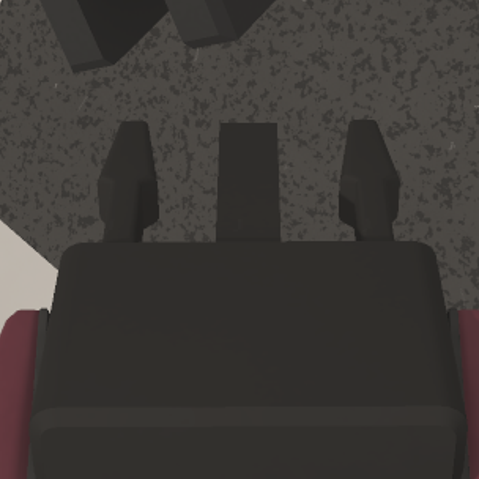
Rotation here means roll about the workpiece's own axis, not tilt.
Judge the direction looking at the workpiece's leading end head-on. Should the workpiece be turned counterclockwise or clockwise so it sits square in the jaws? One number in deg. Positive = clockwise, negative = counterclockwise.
0

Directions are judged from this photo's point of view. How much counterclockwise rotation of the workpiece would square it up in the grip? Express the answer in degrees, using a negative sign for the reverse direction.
0
